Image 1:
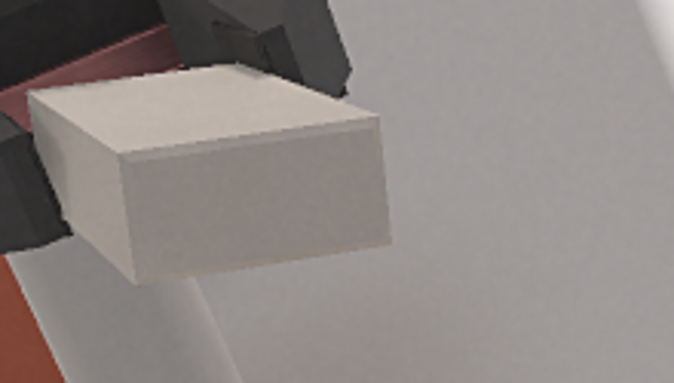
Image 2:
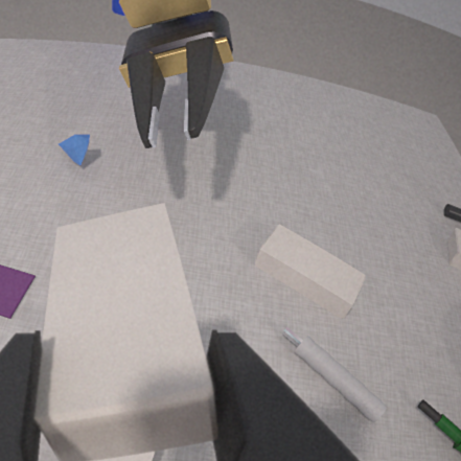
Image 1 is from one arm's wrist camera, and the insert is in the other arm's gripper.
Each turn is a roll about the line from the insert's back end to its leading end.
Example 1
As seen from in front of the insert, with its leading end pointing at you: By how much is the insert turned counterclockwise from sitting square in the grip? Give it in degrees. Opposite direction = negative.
-15
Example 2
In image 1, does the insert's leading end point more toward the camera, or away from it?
Toward
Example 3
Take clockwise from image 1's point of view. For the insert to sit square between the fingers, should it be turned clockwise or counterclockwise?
Counterclockwise
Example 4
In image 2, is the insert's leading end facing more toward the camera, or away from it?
Away
